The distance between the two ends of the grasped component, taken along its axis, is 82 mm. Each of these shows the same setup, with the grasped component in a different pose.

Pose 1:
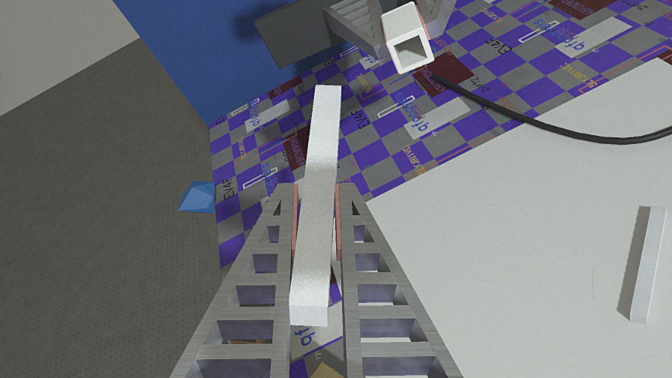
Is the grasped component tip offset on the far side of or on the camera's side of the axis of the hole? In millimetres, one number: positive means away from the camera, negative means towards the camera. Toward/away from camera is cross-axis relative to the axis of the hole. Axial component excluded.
10

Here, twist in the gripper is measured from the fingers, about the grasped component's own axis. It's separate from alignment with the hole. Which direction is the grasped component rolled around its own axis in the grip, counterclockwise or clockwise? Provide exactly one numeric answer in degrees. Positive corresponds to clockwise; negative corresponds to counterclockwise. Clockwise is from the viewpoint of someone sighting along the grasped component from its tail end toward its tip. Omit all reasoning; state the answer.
-0.5

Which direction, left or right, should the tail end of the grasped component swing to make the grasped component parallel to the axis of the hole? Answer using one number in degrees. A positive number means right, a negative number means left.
3.4

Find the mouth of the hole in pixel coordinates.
(410, 52)

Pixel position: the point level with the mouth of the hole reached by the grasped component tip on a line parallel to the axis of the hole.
(328, 90)

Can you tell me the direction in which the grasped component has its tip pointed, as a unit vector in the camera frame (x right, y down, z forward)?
[0.04, -0.71, 0.70]

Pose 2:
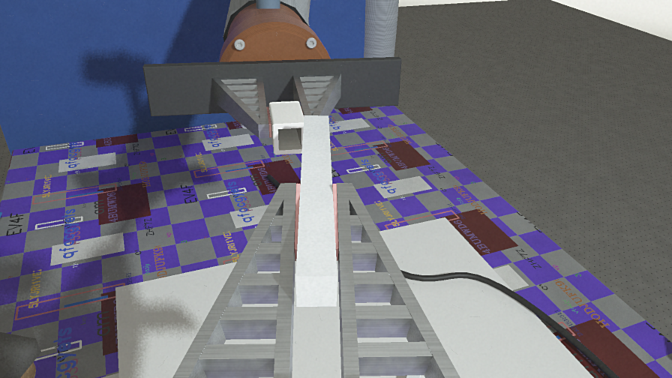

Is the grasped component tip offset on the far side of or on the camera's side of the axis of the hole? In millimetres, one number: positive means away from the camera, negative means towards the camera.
-7

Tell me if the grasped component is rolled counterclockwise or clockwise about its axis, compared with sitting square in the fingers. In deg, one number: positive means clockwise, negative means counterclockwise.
0.0

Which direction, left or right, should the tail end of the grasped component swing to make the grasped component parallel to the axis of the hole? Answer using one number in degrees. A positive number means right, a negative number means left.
8.0

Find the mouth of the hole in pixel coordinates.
(290, 139)

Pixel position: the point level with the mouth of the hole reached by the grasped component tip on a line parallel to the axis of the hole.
(311, 114)

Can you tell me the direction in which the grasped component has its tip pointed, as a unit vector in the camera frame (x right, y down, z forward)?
[-0.03, -0.51, 0.86]

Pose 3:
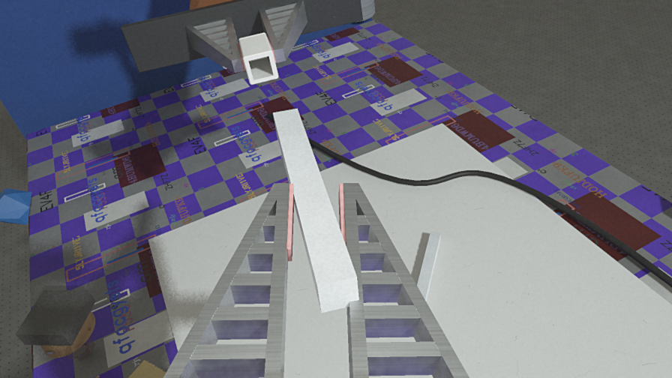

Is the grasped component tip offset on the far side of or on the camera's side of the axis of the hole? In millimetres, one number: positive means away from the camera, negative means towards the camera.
2

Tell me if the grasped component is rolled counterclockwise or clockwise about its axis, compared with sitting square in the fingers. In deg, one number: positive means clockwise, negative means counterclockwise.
-6.4

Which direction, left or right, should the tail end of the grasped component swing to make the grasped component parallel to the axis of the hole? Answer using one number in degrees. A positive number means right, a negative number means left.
0.9

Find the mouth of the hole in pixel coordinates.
(261, 68)

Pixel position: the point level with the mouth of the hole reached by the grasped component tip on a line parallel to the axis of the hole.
(269, 70)

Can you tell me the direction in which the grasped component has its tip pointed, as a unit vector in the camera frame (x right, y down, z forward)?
[-0.21, -0.55, 0.81]

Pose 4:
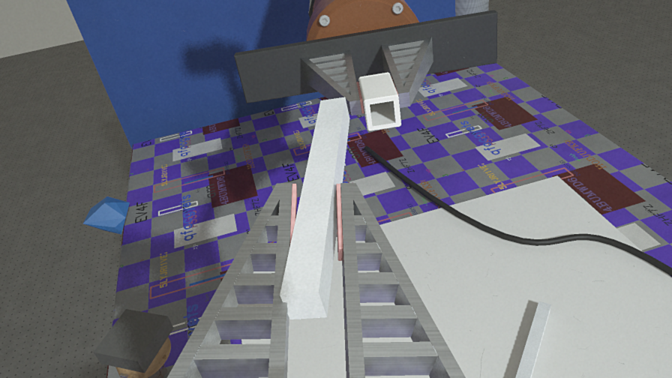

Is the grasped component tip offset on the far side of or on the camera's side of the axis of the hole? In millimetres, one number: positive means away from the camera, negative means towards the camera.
-9

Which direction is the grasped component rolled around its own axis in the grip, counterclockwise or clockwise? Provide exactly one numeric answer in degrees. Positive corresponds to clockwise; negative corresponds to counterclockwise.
-12.9

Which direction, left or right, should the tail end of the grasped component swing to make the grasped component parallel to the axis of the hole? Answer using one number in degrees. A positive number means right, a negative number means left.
8.0

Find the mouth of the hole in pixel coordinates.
(382, 113)

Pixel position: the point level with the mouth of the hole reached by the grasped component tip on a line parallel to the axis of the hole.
(334, 99)

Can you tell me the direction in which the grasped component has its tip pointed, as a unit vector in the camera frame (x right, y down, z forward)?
[0.08, -0.63, 0.77]

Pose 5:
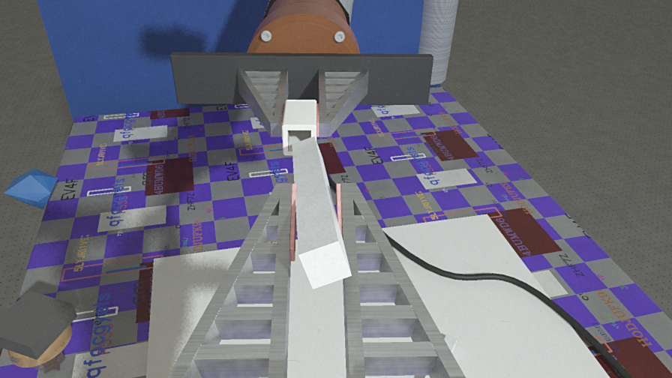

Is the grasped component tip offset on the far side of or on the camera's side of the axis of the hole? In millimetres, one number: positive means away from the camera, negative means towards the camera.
0

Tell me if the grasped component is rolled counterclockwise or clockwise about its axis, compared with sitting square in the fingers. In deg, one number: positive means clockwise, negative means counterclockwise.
-19.6

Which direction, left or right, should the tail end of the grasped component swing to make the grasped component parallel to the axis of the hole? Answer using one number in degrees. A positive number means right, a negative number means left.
-2.8

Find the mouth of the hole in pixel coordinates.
(299, 141)

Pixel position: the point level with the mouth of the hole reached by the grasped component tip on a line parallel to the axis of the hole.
(307, 140)

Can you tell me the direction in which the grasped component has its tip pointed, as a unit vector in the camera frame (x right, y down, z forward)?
[-0.10, -0.34, 0.93]

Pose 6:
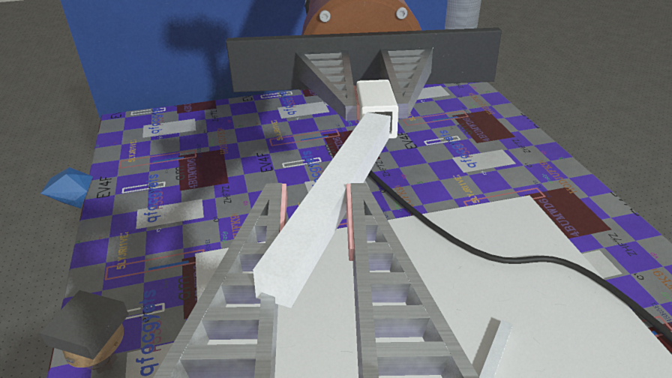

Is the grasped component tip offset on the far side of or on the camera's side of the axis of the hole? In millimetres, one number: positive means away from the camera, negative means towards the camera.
-1

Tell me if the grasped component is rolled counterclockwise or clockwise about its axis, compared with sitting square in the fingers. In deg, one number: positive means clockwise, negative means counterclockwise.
-0.3

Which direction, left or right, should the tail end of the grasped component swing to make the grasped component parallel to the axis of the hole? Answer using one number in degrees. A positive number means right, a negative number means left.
21.2

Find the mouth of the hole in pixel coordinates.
(379, 123)

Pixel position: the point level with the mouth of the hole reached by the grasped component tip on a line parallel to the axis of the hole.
(376, 121)

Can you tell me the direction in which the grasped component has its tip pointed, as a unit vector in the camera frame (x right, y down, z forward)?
[0.34, -0.52, 0.79]

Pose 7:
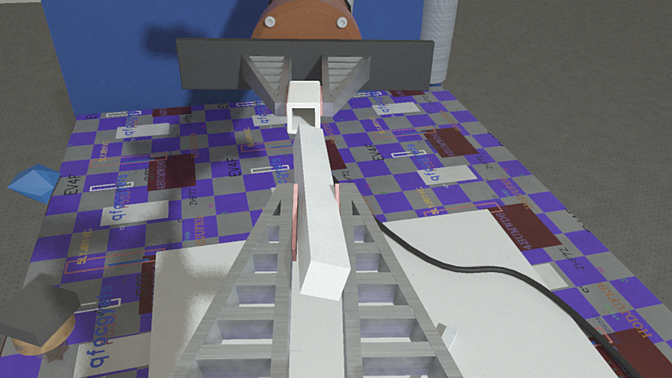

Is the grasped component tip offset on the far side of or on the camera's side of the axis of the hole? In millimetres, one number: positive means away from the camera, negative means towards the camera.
0

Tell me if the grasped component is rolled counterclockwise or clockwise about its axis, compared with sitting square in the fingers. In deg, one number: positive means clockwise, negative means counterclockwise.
16.2

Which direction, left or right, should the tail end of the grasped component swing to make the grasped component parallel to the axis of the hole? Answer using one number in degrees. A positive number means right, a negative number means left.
-3.1

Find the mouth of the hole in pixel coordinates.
(303, 119)

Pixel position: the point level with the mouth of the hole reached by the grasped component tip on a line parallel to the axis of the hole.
(308, 120)

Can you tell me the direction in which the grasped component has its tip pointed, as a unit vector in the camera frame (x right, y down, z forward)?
[-0.09, -0.44, 0.89]

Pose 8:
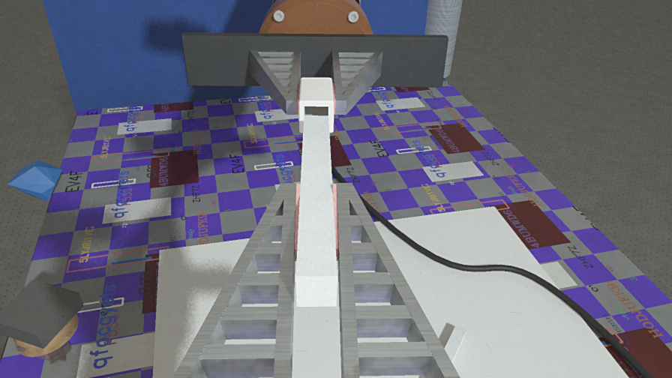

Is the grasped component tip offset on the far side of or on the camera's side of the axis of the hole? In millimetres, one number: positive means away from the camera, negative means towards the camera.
0

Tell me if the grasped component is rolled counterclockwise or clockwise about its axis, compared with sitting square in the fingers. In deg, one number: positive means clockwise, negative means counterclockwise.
0.0

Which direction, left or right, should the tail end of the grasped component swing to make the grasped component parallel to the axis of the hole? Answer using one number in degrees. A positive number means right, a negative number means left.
0.0

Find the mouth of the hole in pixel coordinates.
(316, 117)

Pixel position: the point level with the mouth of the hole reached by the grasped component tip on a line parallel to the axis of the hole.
(316, 117)

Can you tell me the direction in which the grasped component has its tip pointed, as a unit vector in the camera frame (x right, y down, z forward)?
[-0.03, -0.51, 0.86]
